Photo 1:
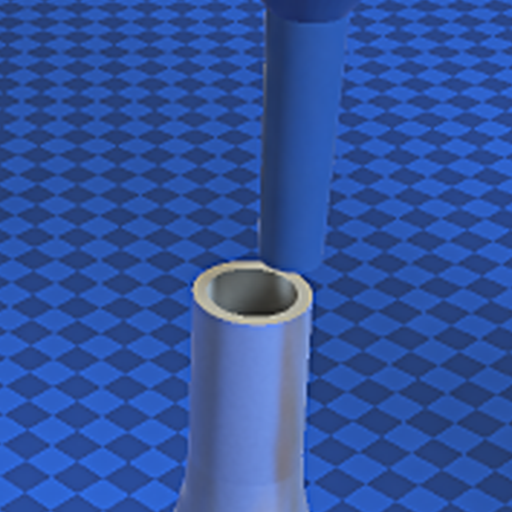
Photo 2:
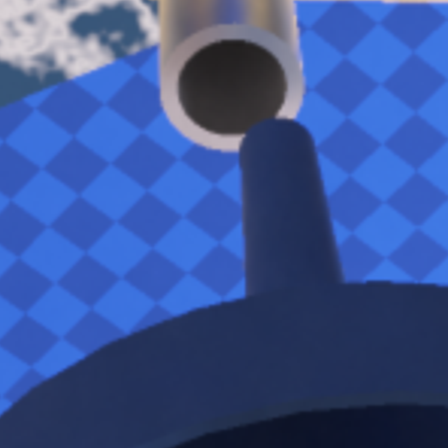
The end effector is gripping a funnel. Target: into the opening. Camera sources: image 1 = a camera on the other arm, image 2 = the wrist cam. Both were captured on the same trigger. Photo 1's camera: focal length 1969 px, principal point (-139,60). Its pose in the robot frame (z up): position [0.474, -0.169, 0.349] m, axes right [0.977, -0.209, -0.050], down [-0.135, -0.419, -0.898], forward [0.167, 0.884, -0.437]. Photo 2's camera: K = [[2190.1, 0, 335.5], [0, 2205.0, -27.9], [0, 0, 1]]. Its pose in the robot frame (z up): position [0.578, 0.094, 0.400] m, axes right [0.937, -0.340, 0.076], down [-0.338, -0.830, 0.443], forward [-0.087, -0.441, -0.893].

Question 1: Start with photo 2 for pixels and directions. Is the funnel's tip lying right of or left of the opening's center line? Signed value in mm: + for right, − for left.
3.5
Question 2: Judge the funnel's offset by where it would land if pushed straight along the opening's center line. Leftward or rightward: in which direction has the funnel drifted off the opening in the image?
Rightward
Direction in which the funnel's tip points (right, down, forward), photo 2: [-0.09, -0.43, 0.90]
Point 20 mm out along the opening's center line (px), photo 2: (240,210)
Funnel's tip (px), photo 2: (277,151)
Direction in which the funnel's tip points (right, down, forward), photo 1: [0.03, 0.90, 0.43]
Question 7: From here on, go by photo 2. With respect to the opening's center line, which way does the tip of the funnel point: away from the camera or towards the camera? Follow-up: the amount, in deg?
Away, 1°
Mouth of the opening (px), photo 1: (252,292)
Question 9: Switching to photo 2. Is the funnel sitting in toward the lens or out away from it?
out
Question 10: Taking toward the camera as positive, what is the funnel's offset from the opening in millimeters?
-3.0 mm
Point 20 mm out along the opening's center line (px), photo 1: (259,131)
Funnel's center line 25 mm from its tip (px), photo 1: (305,44)
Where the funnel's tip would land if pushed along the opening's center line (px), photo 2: (273,114)
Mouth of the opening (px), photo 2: (232,88)
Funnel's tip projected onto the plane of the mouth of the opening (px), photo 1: (287,307)
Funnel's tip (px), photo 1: (290,256)
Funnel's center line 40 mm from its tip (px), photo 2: (315,438)
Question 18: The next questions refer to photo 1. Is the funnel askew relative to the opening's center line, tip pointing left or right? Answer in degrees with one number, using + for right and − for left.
-1
